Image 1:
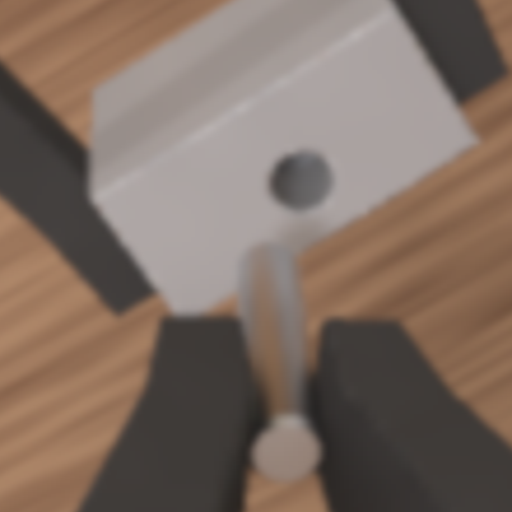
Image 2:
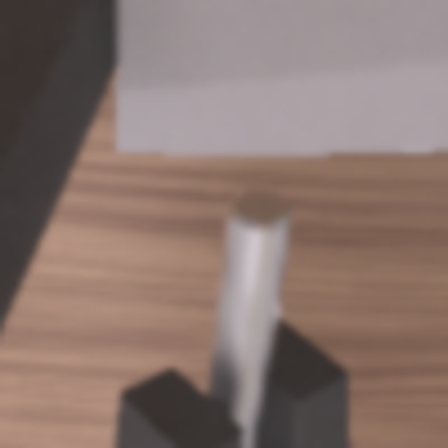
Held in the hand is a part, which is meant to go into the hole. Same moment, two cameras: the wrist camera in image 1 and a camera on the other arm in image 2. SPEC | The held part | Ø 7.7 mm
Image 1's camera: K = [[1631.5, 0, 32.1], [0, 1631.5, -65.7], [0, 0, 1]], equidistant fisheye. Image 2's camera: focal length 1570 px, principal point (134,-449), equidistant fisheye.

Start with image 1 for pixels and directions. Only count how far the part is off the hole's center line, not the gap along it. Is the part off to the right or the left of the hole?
It's off to the left.
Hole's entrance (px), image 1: (302,182)
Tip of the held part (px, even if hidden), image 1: (267,269)
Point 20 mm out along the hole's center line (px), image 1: (322,243)
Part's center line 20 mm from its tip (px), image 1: (275,343)
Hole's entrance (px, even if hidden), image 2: (340,79)
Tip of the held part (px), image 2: (261,206)
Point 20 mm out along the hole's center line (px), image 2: (325,215)
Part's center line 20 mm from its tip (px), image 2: (244,329)
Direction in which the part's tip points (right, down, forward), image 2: [0.06, -0.96, -0.26]
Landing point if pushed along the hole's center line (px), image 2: (271,80)
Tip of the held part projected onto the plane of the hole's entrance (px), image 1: (253,212)
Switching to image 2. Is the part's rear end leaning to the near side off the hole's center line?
Yes
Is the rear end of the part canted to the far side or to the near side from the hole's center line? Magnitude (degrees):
2° to the near side
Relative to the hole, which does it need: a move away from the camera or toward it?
away
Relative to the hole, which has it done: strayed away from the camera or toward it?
toward
